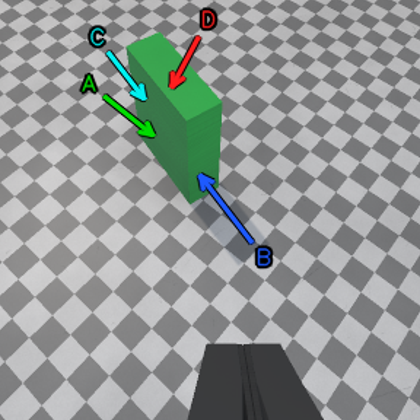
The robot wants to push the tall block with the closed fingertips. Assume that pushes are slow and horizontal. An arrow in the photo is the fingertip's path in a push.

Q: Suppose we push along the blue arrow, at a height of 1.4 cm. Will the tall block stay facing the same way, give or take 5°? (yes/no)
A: yes
